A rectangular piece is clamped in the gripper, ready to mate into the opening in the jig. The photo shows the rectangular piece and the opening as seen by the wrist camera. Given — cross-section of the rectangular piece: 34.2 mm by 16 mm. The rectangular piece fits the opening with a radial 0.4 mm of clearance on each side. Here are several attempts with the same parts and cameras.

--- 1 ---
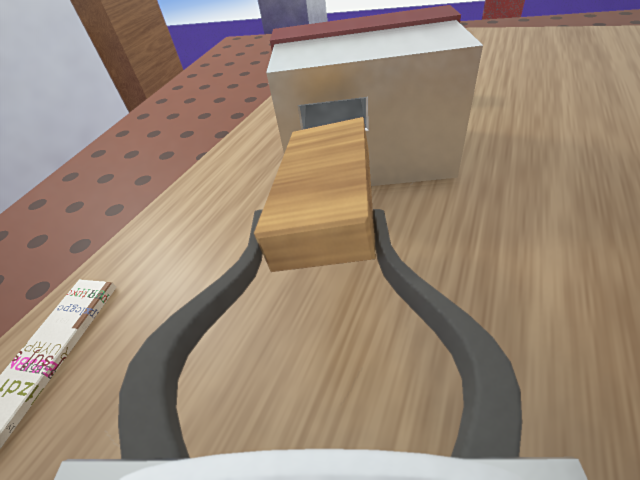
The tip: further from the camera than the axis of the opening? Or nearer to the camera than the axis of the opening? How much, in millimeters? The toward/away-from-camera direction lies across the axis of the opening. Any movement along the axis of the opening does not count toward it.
Nearer, 1 mm
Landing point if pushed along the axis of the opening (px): (329, 115)
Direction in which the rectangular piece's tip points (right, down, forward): [0.08, -0.61, 0.79]
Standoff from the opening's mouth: 26 mm

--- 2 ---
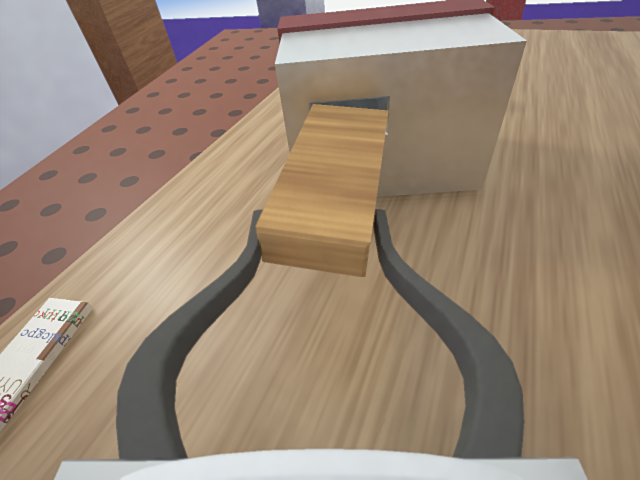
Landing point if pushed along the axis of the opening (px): (349, 119)
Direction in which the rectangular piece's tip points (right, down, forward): [0.20, -0.71, 0.68]
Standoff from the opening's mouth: 3 mm

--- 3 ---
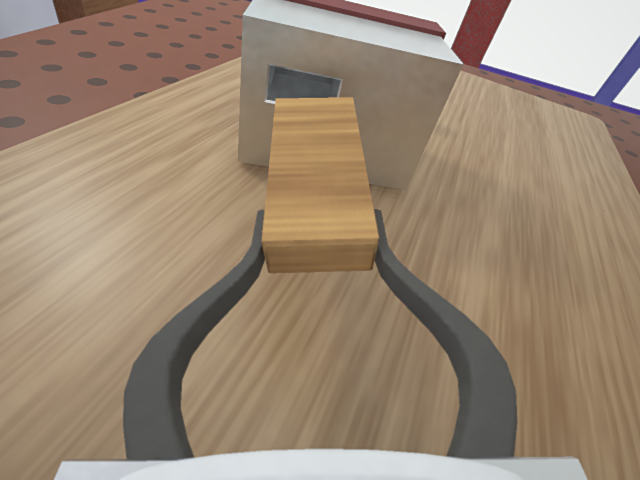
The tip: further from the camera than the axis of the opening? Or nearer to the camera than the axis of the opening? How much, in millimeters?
Further, 1 mm
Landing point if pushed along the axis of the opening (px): (315, 94)
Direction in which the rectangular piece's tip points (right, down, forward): [-0.03, -0.77, 0.64]
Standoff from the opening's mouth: 22 mm

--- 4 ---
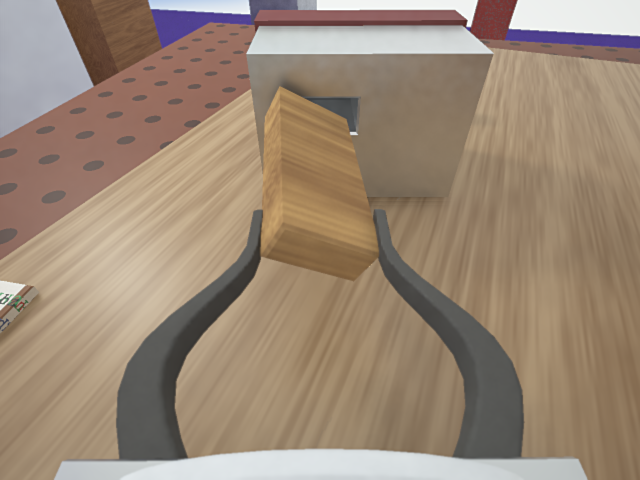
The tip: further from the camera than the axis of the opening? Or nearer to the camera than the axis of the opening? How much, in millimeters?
Nearer, 1 mm
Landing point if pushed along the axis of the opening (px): (306, 113)
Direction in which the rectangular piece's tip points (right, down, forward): [-0.09, -0.75, 0.66]
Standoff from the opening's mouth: 3 mm

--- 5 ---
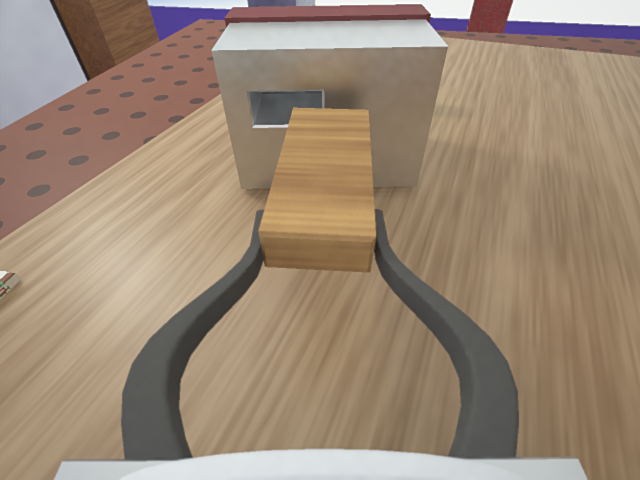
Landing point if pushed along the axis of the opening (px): (329, 112)
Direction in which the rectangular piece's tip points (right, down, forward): [0.07, -0.71, 0.70]
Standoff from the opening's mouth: 12 mm
